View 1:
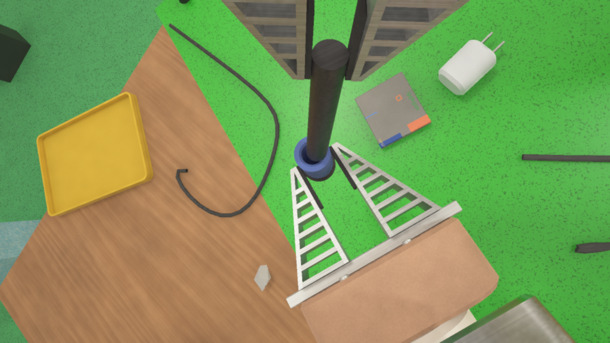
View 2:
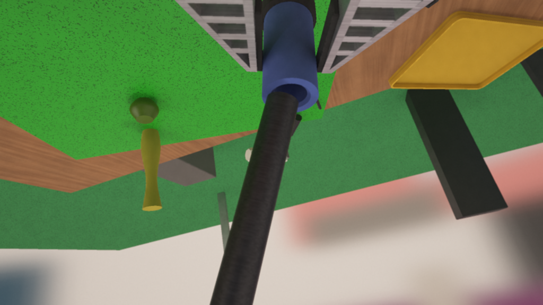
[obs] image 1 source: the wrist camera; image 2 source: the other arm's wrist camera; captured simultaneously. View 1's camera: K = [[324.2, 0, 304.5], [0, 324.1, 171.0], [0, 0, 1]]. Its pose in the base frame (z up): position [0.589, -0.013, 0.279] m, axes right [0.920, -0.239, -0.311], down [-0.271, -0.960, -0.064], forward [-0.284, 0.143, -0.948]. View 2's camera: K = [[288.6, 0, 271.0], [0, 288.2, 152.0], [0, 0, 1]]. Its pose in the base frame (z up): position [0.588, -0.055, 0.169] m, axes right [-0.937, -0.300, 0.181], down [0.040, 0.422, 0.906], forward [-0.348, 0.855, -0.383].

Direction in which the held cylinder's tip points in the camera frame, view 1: [-0.02, 0.31, 0.95]
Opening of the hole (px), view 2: (290, 97)
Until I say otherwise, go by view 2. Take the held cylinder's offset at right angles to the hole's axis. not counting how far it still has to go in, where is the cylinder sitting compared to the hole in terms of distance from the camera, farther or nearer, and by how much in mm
nearer, 1.0 mm
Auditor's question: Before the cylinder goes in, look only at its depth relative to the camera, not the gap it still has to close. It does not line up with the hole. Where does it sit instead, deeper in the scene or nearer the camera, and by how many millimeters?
Nearer the camera, 1.0 mm
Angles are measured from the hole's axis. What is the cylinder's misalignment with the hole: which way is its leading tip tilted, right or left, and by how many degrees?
Right, 13 degrees
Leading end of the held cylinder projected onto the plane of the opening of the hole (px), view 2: (282, 95)
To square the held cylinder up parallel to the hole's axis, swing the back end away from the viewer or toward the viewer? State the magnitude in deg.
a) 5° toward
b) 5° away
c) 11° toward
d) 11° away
a
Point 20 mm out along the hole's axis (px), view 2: (291, 148)
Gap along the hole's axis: 2.4 mm
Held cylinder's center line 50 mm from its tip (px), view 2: (244, 252)
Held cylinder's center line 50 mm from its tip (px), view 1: (323, 103)
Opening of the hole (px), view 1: (312, 153)
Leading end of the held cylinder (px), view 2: (282, 101)
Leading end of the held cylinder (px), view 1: (316, 151)
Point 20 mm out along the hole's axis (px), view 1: (307, 146)
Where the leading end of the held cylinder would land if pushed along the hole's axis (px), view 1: (317, 152)
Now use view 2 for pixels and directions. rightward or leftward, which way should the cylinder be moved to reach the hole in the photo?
rightward
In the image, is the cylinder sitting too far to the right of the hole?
No
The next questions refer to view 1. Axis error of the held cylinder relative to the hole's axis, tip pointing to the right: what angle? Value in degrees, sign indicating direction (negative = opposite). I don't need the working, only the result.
-8
